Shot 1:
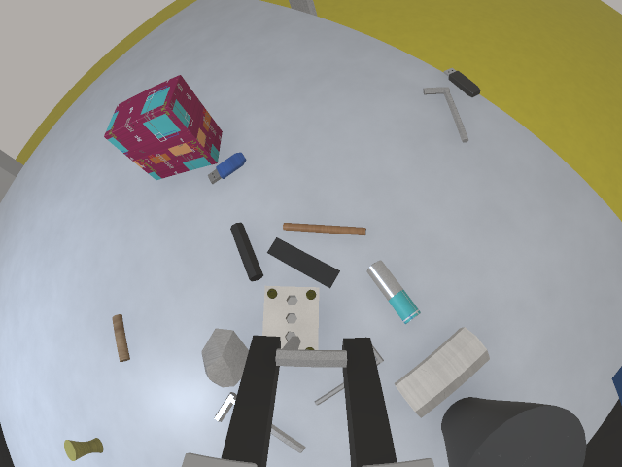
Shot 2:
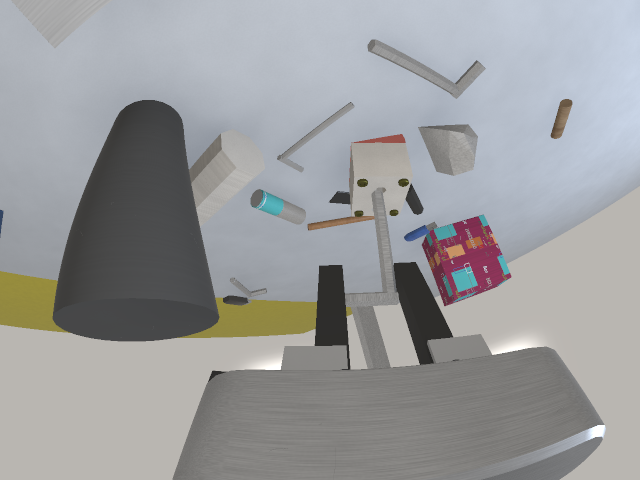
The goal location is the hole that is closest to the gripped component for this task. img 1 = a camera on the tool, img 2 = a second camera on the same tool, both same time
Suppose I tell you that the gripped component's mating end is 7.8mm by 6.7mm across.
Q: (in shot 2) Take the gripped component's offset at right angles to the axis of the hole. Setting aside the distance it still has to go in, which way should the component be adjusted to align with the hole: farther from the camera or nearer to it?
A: Farther
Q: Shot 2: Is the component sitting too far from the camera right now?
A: No
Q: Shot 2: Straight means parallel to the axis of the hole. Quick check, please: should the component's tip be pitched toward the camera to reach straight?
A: Yes
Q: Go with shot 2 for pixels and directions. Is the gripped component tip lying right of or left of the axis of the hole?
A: Left
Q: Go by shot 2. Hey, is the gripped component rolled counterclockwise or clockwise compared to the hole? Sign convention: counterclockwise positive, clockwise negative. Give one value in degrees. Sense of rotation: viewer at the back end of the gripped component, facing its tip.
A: 0
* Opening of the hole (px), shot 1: [290, 336]
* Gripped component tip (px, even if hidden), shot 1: [295, 340]
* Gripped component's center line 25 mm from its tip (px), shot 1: [292, 345]
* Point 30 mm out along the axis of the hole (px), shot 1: [287, 335]
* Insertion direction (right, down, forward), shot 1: [0.00, 0.35, 0.94]
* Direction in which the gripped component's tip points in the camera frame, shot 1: [0.01, 0.25, 0.97]
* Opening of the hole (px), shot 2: [380, 190]
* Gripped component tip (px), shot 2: [377, 193]
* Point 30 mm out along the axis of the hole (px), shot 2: [385, 230]
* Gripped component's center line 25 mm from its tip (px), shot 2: [381, 225]
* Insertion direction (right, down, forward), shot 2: [-0.01, -0.91, 0.41]
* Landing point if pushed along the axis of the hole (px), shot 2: [376, 188]
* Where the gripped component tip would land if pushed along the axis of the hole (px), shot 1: [295, 340]
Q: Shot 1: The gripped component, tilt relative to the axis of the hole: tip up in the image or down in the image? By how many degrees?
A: 6 deg up
